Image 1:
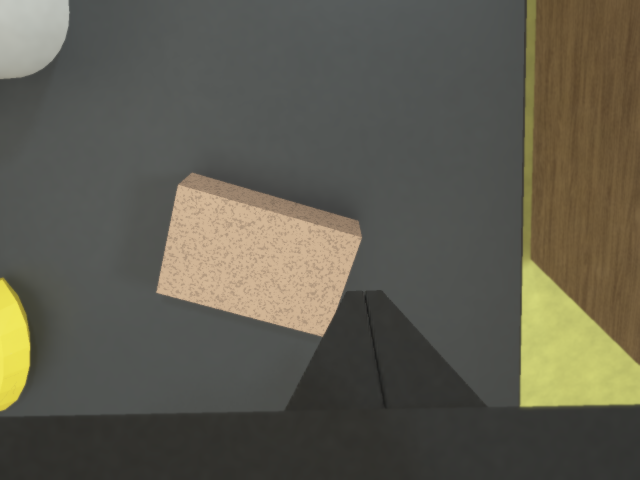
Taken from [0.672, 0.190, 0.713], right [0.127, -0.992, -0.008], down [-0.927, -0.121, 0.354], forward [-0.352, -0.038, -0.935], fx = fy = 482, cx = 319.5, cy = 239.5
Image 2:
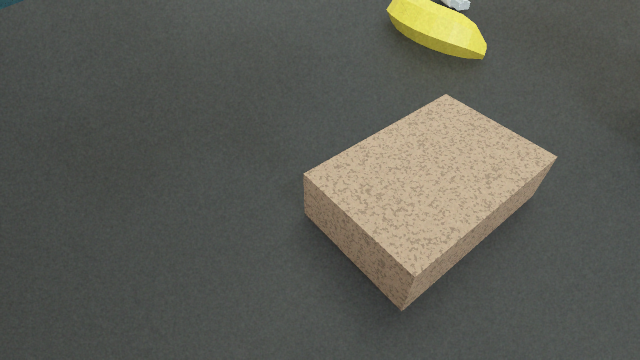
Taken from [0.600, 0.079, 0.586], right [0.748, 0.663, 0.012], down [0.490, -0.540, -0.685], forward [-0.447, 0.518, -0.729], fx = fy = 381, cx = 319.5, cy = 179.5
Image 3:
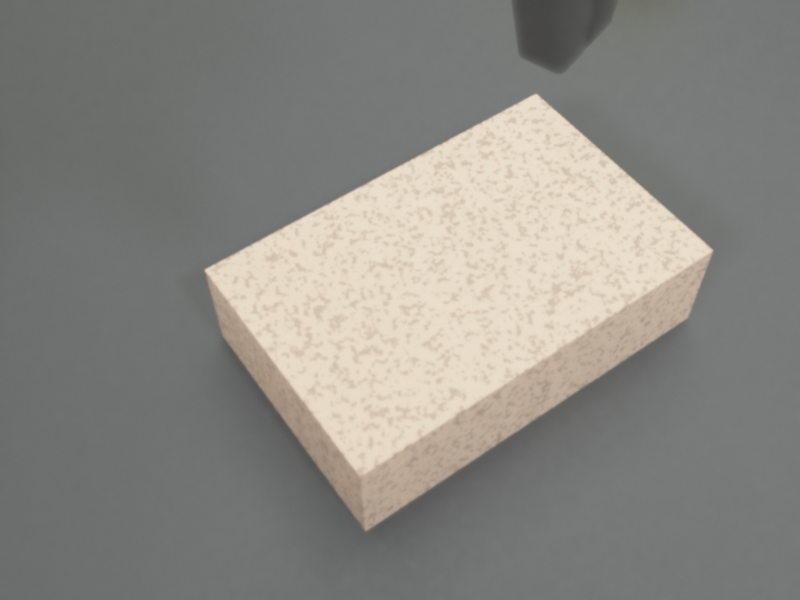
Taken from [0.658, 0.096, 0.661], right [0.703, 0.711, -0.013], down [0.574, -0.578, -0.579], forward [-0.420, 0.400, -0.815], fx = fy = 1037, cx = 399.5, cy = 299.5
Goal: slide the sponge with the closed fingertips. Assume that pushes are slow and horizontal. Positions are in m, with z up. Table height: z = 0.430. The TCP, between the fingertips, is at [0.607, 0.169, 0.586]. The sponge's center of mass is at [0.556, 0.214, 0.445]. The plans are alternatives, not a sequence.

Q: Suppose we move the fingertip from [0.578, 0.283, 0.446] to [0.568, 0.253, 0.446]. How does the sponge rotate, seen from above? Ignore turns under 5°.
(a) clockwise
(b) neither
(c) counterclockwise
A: b

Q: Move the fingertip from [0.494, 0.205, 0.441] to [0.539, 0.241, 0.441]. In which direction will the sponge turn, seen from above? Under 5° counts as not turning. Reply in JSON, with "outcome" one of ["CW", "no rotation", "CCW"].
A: {"outcome": "CW"}

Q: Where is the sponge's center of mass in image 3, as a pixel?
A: [457, 295]

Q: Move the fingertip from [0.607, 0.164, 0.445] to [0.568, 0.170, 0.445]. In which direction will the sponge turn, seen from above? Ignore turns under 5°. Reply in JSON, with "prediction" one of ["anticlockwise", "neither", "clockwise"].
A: {"prediction": "clockwise"}

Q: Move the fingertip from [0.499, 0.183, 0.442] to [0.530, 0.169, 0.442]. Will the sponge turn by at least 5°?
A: Yes

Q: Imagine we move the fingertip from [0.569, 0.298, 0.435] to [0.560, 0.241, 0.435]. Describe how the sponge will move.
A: It slides along with almost no turn.

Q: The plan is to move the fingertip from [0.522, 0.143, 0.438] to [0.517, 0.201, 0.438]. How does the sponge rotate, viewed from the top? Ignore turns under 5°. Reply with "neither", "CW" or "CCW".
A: CW

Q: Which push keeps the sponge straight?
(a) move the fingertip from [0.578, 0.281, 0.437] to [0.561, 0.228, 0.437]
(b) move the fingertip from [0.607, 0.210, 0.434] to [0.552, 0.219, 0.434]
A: (a)
